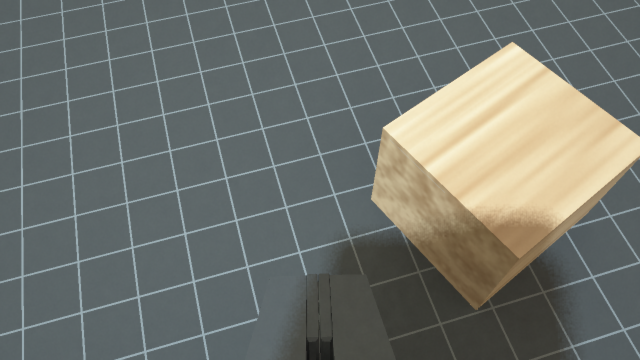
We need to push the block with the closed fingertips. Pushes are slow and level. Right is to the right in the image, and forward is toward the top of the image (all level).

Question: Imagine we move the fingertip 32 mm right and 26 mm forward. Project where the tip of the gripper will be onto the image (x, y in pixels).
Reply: (461, 196)

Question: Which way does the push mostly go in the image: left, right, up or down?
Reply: right

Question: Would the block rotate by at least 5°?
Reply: No.

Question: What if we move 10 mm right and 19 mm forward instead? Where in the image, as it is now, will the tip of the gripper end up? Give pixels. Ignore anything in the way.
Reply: (365, 223)

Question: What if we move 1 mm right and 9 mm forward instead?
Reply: (321, 266)

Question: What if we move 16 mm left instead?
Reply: (239, 309)
